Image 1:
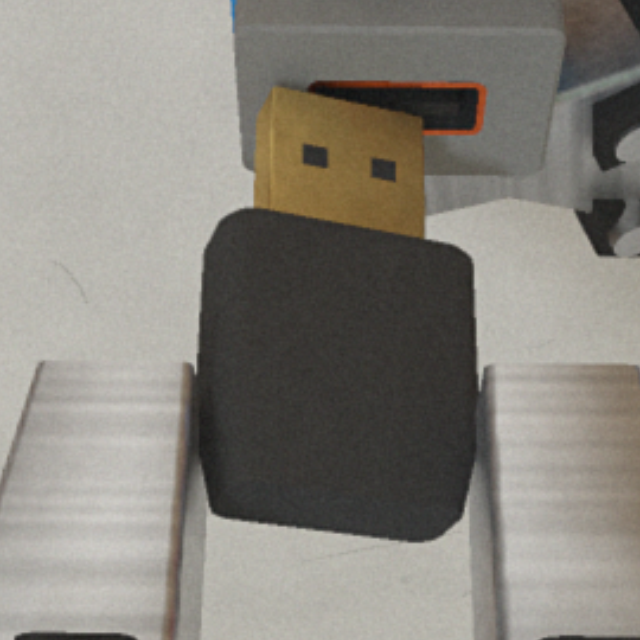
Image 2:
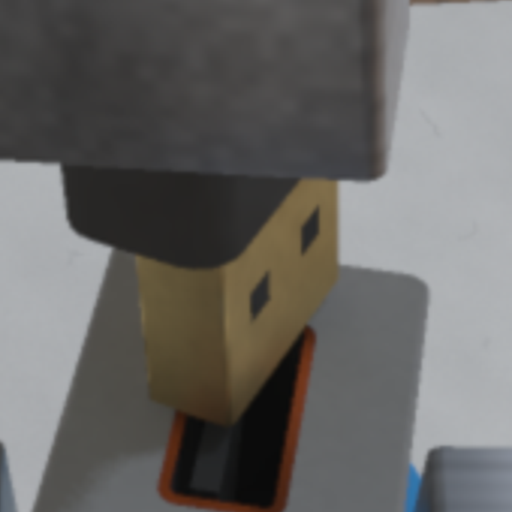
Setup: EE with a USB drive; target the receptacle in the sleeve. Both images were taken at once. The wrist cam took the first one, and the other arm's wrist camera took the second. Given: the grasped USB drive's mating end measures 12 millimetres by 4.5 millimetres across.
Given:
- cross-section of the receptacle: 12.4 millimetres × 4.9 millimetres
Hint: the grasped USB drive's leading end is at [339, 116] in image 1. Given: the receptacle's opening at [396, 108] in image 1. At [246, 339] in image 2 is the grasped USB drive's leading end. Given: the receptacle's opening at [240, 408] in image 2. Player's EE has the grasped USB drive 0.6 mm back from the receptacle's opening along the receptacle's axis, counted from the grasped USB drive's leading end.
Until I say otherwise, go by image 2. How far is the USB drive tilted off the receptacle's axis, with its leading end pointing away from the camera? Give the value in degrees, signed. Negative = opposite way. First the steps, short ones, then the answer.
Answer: If it were straight, the USB drive would be seen about 48° from end-on
It's seen about 48° from end-on
Its rear end leans 48 - 48 = 0°
=> 0

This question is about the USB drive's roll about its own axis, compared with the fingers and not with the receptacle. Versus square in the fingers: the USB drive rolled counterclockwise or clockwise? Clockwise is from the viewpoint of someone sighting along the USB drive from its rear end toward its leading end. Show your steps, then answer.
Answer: Across its leading end, its midline runs from [206, 327] to [288, 353]
Square in the fingers, that would run from [201, 336] to [292, 343]
So it's rolled about 19° clockwise
=> clockwise

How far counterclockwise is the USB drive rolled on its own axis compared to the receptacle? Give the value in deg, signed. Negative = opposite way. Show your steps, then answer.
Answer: Across its leading end, its midline runs from [206, 327] to [288, 353]
Matched to the receptacle, that would run from [201, 336] to [292, 343]
So it's rolled about 19° clockwise
=> -19

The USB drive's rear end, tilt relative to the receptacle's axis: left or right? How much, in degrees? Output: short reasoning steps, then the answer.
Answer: Leading end at [246, 339]
10 mm back along its center line: [239, 176]
If it were straight, that would be at [262, 178]
The difference has a component of 22.7 px left
At about 22.0 px/mm, that's 22.7 / 22.0 = 1.0 mm
Its rear end leans asin(1.0 / 10) = 6° that way, so its leading end points right
=> 6° left

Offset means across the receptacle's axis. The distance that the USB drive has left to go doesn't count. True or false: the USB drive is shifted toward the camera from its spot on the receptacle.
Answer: False
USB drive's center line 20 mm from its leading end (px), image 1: [338, 350]
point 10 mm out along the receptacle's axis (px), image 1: [397, 211]
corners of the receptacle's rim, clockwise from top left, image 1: [314, 85], [480, 87], [475, 130], [314, 128]
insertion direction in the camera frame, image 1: [0.01, -0.82, 0.57]
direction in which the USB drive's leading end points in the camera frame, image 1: [0.01, -0.87, 0.49]
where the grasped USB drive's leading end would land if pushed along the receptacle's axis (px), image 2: [246, 348]
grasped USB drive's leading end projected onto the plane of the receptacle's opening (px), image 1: [340, 110]

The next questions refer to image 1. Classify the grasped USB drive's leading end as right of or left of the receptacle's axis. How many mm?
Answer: 4.3 mm left

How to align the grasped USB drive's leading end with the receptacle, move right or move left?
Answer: right
